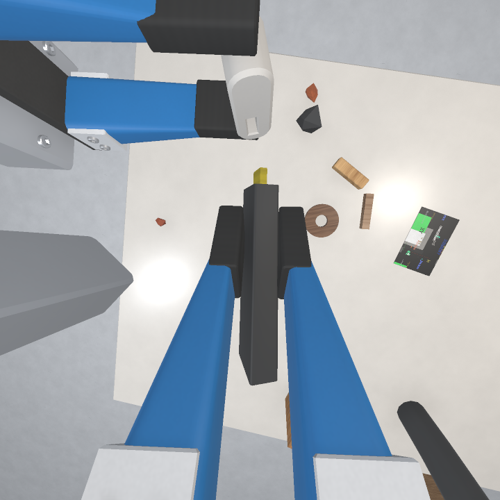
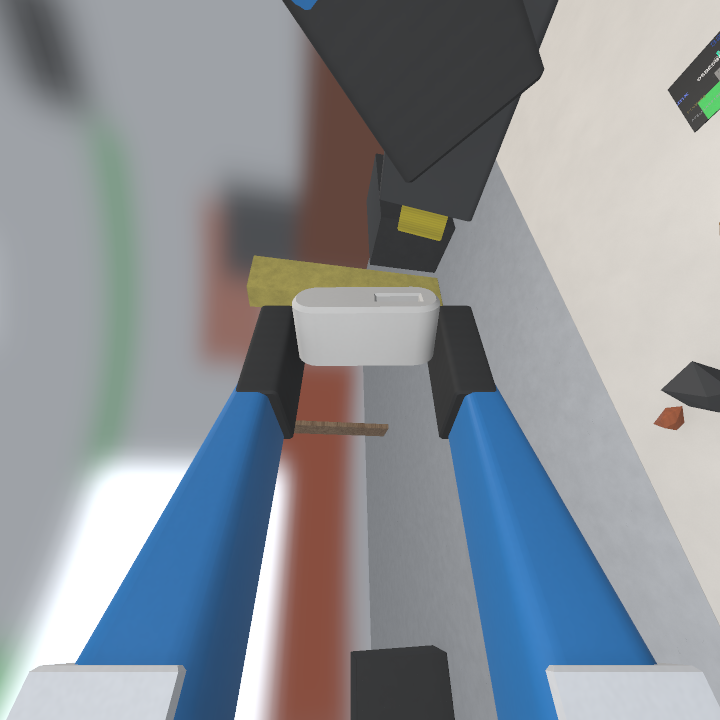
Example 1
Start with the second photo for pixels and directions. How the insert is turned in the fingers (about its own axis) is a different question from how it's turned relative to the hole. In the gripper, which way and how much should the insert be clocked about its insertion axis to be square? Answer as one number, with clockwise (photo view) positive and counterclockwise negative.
-17°
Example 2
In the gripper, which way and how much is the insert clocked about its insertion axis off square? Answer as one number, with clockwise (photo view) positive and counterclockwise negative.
17°
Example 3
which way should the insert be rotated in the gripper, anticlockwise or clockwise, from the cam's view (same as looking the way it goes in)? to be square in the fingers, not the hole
anticlockwise
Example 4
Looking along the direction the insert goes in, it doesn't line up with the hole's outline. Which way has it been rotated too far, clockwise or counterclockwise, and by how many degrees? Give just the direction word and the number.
clockwise 17
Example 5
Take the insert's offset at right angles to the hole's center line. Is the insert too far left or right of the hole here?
right
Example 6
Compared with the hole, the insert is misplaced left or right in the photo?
Right
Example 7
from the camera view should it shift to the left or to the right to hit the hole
to the left
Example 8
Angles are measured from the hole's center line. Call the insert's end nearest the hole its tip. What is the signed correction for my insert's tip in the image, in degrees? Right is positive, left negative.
9°
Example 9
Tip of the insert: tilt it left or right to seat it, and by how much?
Right by 9°
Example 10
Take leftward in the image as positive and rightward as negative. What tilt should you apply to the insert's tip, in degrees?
-9°
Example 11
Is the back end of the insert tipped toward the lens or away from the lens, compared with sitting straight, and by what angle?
Toward the lens, 11°
